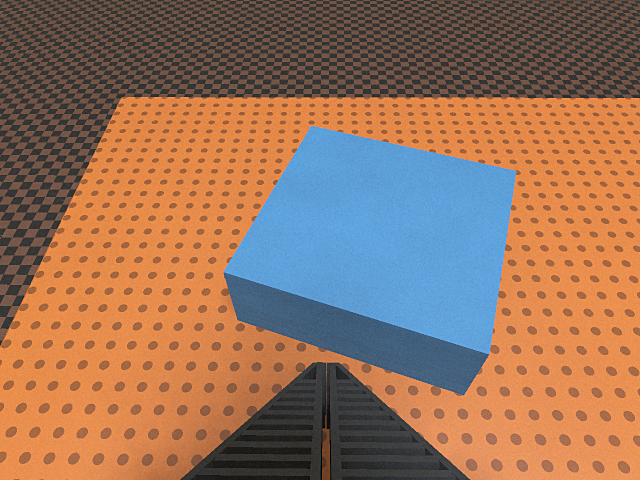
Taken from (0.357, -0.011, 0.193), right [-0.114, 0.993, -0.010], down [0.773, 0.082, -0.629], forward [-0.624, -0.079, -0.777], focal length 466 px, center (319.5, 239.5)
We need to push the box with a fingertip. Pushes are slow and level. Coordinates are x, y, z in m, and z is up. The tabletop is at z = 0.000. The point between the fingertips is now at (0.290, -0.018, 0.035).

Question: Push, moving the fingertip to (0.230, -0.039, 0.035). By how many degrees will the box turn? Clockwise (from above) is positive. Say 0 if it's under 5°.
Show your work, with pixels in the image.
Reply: The push goes from (326, 372) to (292, 238).
In the image, it goes mostly up.
The center of mass is at (378, 244). Projected to the push's height, it's at (381, 223).
The push's line passes left of the center of mass.
Pushing up, left of the center of mass, turns it clockwise.
Answer: 24

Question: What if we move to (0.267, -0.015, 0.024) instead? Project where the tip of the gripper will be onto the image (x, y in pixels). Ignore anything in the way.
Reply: (338, 330)

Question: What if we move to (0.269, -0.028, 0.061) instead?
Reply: (303, 280)

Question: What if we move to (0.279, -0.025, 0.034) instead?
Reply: (310, 345)
